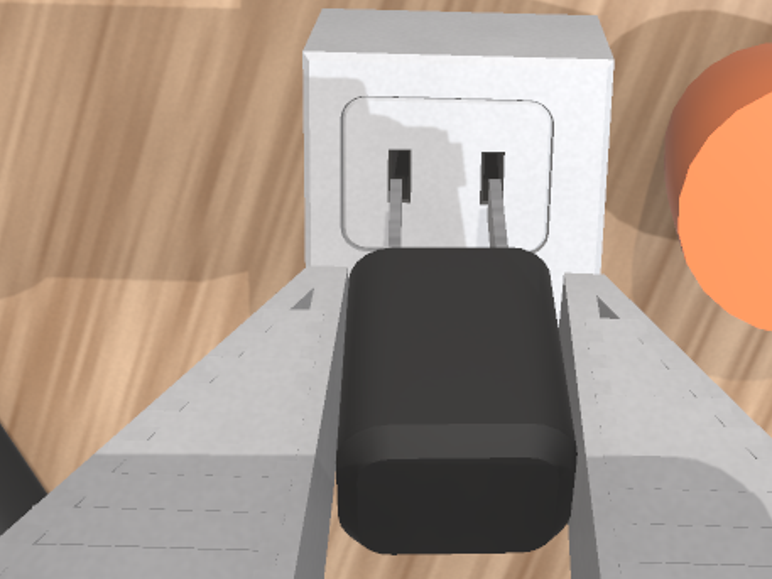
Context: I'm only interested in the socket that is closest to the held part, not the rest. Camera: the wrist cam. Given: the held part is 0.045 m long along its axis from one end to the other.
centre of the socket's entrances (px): (445, 177)
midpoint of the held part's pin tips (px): (445, 196)
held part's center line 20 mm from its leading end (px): (449, 311)
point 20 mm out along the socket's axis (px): (442, 250)
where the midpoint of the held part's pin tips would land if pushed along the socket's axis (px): (446, 170)

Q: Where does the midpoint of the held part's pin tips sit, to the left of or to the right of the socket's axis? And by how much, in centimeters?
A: 0.00 cm

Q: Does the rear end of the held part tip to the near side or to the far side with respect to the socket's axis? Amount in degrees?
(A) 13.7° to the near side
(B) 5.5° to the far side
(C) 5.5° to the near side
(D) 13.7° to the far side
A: D

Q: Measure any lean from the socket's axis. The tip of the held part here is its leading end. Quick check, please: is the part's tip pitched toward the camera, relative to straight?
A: Yes

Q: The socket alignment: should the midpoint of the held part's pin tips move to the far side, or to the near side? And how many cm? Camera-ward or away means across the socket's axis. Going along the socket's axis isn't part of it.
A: 0.10 cm to the far side

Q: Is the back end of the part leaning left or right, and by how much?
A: Right, 3.4°
